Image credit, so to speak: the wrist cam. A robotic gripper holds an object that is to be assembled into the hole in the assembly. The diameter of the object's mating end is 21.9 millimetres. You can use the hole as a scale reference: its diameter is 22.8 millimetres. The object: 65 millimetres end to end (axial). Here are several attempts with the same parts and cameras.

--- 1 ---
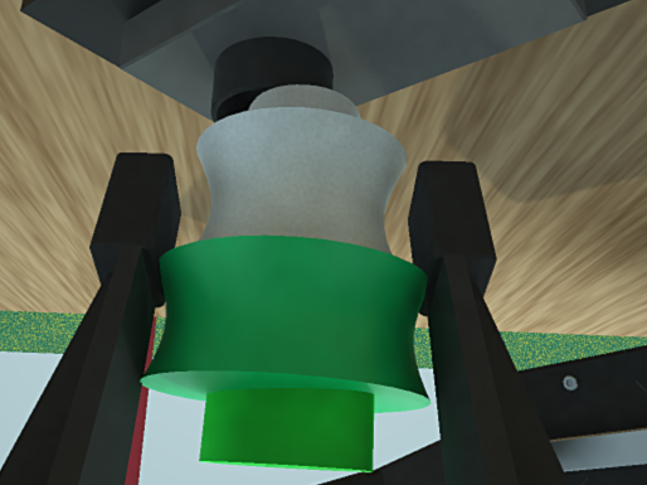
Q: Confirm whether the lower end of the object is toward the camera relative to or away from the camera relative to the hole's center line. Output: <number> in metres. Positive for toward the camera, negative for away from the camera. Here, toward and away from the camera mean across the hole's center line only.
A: 0.0071

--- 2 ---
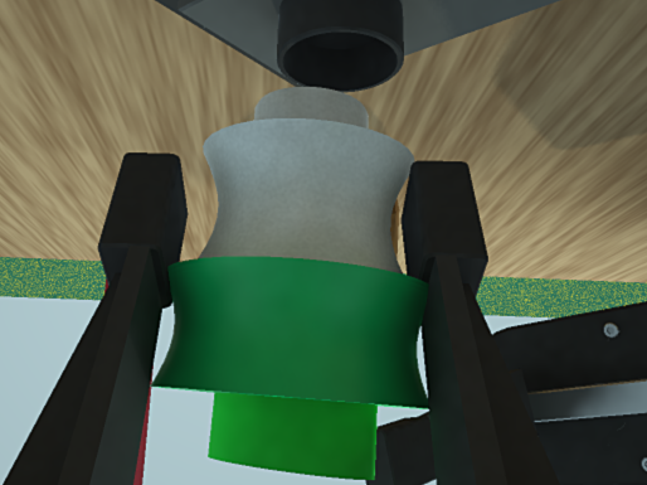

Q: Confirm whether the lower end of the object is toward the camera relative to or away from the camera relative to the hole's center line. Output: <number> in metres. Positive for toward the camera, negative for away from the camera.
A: 0.0009

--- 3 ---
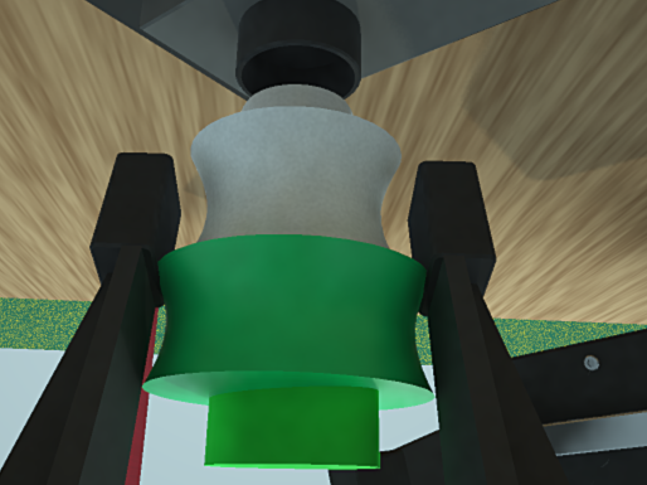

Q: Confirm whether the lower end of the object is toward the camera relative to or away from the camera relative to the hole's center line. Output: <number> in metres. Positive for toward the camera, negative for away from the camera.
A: 0.0000

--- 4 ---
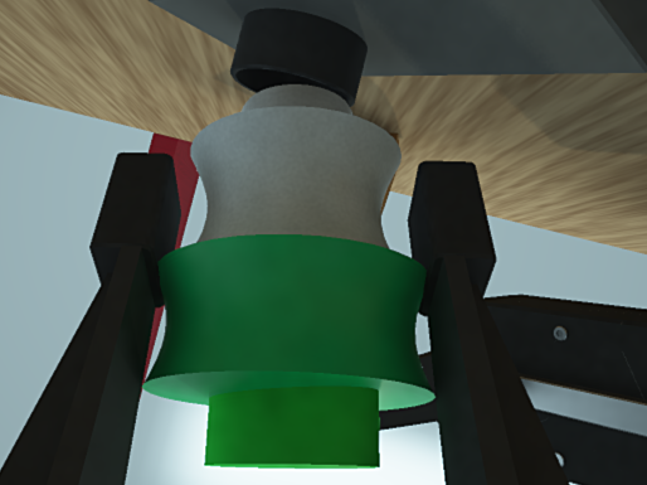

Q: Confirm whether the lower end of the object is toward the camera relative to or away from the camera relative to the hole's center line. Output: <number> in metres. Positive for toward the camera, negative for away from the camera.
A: 0.0002

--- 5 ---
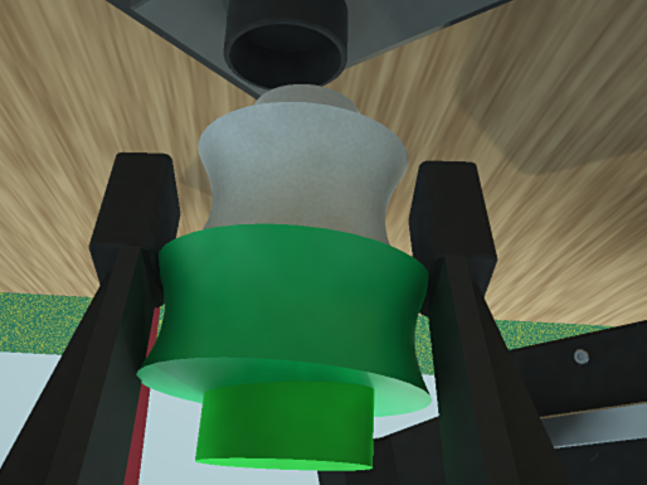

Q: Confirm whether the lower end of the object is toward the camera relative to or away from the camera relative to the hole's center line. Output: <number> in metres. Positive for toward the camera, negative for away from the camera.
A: -0.0006

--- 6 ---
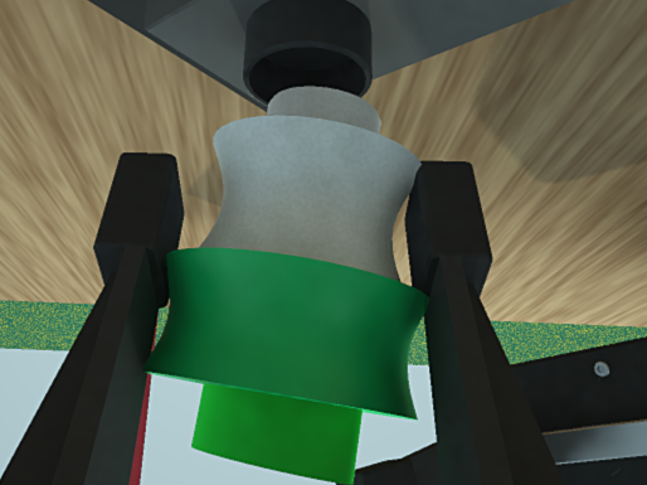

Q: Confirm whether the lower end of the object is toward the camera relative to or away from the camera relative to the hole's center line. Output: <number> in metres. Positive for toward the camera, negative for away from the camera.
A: -0.0014

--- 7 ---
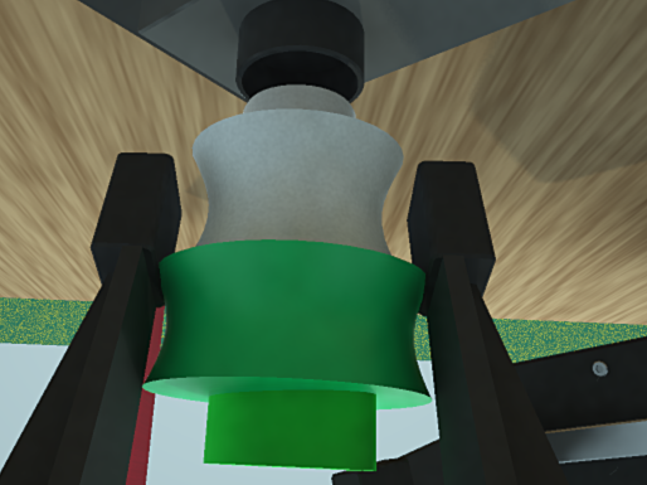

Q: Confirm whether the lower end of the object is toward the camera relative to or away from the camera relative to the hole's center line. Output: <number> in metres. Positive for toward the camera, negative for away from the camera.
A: -0.0020

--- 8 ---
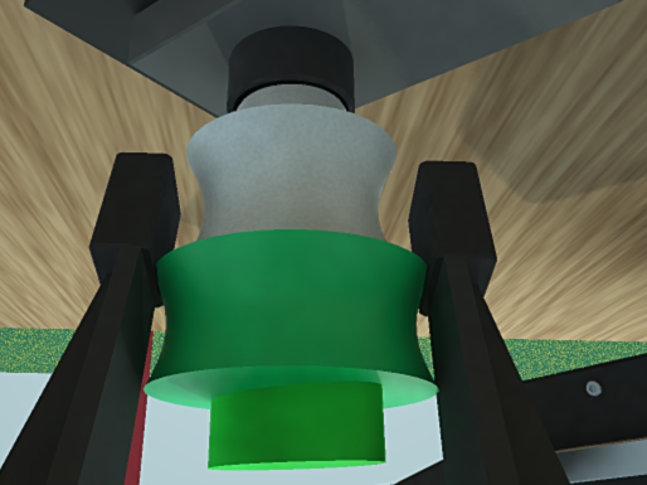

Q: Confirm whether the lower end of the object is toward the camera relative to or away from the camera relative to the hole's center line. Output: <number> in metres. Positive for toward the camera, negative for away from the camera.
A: 0.0000
